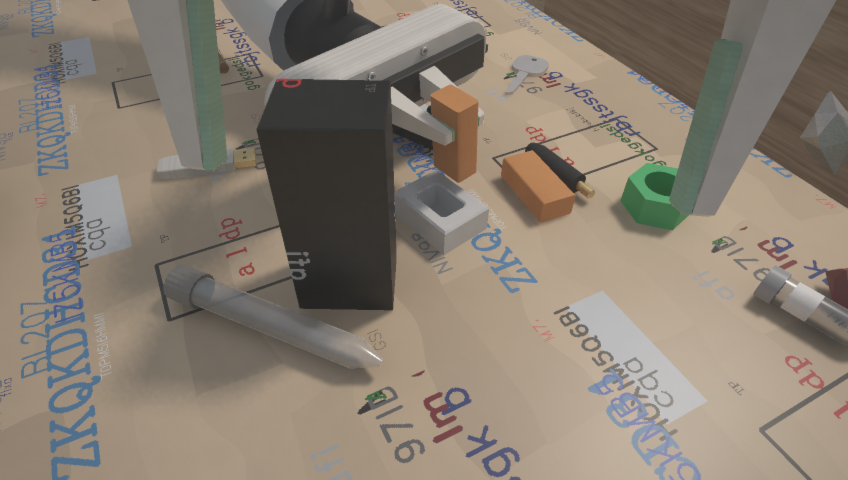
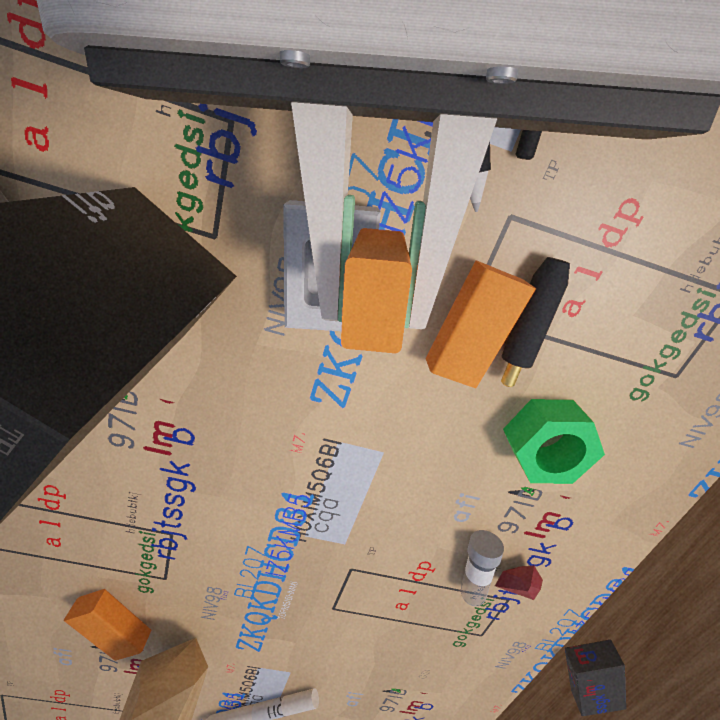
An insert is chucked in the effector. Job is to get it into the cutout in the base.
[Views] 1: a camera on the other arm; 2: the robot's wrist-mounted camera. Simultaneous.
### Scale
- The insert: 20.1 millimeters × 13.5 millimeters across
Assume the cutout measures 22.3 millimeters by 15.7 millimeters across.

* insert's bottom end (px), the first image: (454, 168)
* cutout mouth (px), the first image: (440, 199)
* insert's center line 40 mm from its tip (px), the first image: (454, 102)
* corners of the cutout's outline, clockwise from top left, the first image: (414, 194), (437, 182), (466, 204), (443, 217)
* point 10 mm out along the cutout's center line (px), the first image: (440, 184)
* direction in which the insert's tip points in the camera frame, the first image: [0.04, 0.67, 0.74]
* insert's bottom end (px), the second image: (378, 263)
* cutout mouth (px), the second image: (327, 275)
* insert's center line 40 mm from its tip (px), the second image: (375, 304)
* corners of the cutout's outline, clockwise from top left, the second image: (304, 238), (354, 242), (349, 309), (303, 306)
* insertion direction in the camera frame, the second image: [-0.01, -0.45, 0.90]
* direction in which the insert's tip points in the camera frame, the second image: [0.06, -0.44, 0.90]
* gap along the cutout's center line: 8 mm
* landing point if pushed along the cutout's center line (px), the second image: (377, 257)
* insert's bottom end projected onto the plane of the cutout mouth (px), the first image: (454, 180)

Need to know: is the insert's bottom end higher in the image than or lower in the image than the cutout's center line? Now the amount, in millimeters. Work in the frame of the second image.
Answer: higher, 6 mm

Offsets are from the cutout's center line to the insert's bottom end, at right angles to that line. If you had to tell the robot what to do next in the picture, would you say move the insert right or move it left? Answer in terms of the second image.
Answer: I'd say move it left.

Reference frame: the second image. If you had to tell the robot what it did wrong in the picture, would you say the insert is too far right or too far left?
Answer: I'd say it's too far right.

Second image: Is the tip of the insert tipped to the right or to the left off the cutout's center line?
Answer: right
